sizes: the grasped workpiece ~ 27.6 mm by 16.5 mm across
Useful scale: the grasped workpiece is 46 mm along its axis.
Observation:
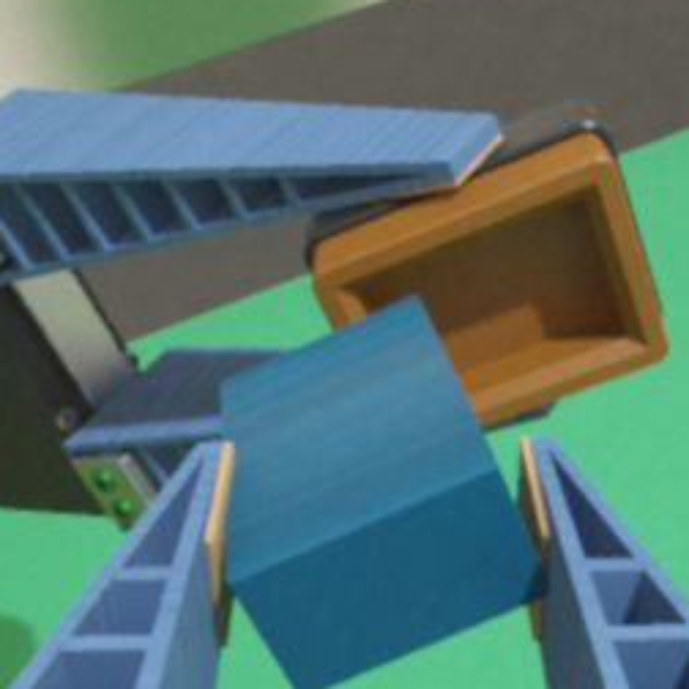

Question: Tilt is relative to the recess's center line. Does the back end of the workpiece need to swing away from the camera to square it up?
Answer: Yes
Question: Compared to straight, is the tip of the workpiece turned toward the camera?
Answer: No
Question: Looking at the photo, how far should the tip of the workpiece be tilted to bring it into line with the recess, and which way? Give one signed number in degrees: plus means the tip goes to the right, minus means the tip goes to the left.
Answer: 8°
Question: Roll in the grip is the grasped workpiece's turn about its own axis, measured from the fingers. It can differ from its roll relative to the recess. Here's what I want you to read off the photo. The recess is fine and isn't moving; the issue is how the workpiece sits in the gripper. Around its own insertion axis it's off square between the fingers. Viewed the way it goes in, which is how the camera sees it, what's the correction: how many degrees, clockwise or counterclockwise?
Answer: 22 degrees clockwise
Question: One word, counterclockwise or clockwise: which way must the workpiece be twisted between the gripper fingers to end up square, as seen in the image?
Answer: clockwise
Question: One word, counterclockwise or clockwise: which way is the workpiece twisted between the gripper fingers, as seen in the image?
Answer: counterclockwise
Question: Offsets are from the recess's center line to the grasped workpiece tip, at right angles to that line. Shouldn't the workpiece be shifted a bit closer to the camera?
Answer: Yes
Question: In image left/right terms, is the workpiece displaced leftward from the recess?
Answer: Yes
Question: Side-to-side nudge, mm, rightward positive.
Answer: 21 mm
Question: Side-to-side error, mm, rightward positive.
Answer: -21 mm
